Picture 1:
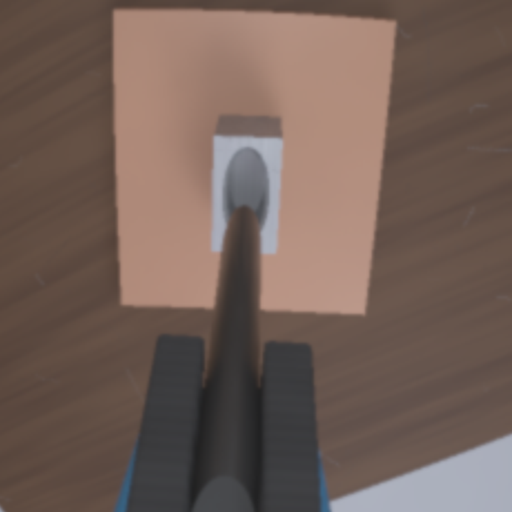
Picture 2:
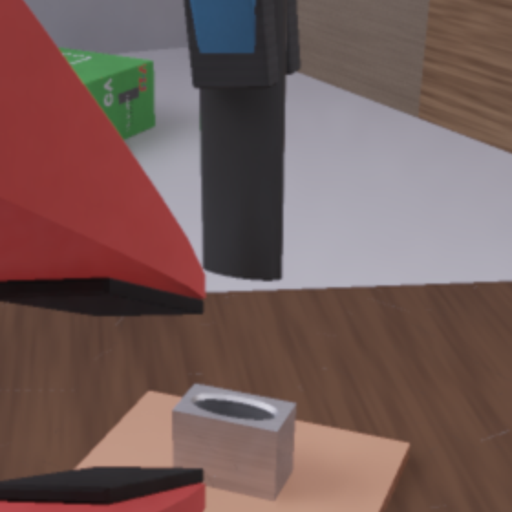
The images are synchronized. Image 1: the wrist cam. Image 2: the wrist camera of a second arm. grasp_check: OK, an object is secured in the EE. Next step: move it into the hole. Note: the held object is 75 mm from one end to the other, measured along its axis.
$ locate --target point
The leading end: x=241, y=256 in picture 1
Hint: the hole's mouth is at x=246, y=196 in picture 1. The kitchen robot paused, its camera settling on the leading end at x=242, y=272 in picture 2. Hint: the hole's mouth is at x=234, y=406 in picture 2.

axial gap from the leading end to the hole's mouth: 37.8 mm
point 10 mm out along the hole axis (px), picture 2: x=235, y=372
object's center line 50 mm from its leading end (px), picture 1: x=230, y=414
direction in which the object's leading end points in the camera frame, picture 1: [0.00, -0.58, 0.81]
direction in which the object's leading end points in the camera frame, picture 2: [-0.01, 0.88, 0.48]
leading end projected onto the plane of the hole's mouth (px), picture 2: x=239, y=407
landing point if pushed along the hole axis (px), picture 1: x=246, y=191
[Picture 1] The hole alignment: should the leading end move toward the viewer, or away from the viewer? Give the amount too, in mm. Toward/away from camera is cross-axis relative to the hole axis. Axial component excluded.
away, 1.4 mm
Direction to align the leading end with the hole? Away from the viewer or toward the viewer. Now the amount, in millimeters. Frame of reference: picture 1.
away, 1.4 mm
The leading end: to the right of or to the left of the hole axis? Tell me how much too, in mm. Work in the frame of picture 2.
right, 1.3 mm
